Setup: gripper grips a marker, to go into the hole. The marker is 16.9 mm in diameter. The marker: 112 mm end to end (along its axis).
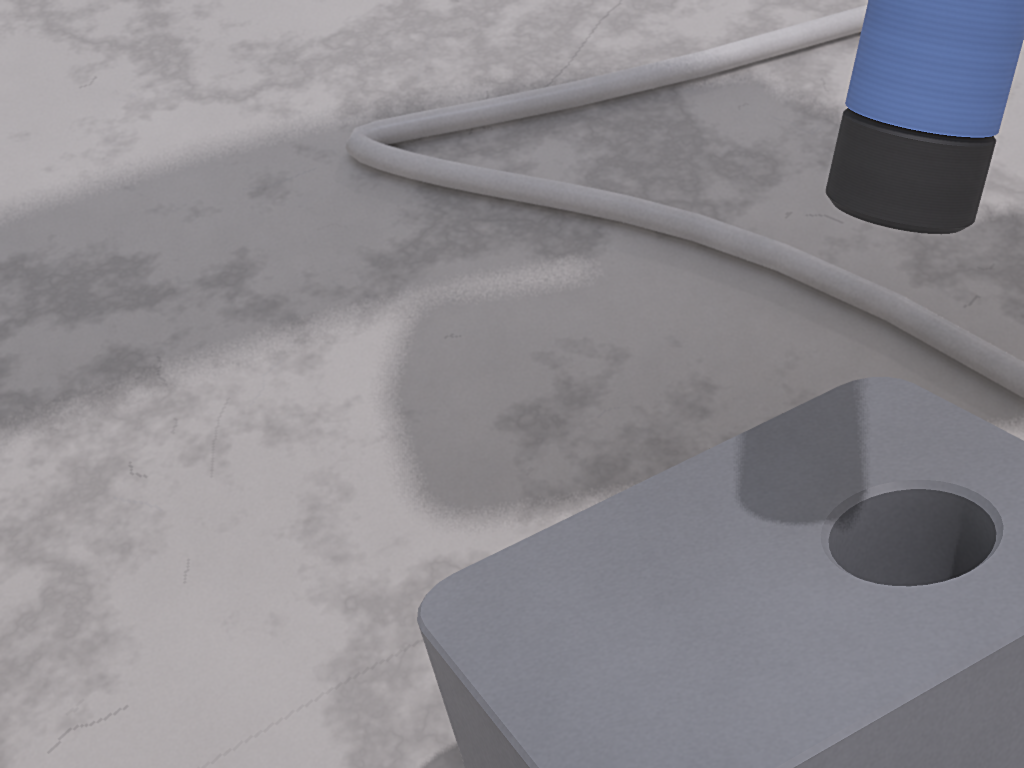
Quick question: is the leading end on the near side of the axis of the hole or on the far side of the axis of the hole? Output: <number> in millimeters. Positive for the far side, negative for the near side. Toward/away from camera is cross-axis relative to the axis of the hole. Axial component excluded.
-6
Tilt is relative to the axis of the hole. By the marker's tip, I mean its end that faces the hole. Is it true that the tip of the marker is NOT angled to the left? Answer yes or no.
no
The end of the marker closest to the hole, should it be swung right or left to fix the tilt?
It should be swung right.
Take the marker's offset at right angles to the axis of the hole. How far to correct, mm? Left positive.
3 mm
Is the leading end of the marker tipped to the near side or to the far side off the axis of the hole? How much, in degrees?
near side, 10°
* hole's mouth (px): (910, 530)
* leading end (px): (897, 213)
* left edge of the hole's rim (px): (827, 536)
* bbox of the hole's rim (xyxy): [827, 483, 995, 581]
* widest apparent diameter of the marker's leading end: 133 px
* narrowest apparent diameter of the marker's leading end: 31 px
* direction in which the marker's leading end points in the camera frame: [-0.14, 0.91, 0.38]
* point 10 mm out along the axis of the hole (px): (903, 468)
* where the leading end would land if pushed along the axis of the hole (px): (934, 554)
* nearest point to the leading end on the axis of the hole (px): (871, 196)
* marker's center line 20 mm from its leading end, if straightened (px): (879, 44)
